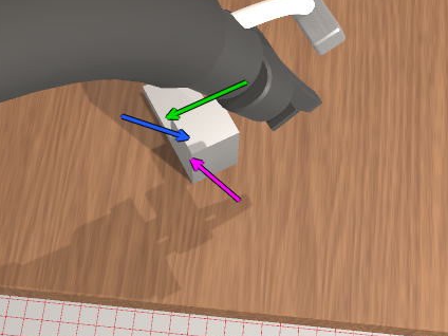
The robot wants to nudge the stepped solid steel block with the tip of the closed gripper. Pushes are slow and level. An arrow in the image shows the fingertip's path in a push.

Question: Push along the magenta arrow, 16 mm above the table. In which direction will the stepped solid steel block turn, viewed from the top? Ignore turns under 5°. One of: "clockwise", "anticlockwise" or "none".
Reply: clockwise
